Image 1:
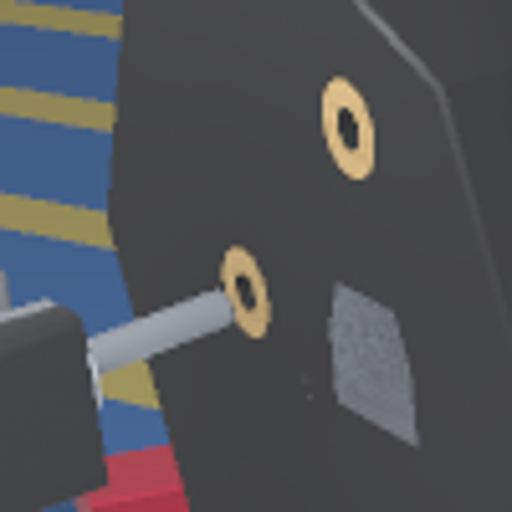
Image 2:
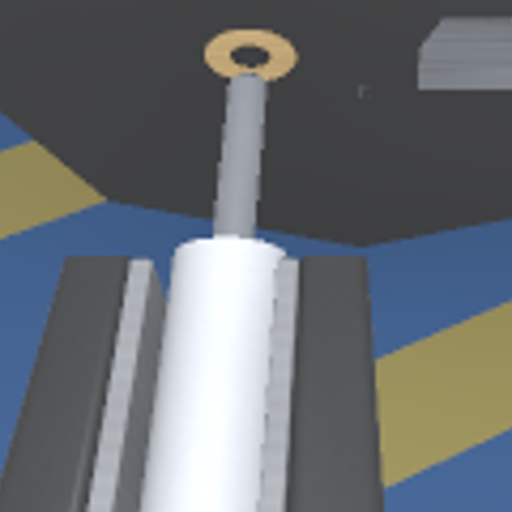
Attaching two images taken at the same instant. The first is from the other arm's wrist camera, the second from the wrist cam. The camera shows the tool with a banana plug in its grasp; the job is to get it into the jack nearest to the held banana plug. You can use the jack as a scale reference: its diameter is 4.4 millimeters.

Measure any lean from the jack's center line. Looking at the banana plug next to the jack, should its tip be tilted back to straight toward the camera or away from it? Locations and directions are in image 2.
Its tip should be tilted back away from the camera.
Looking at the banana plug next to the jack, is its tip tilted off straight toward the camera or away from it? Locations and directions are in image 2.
Its tip is tilted off toward the camera.
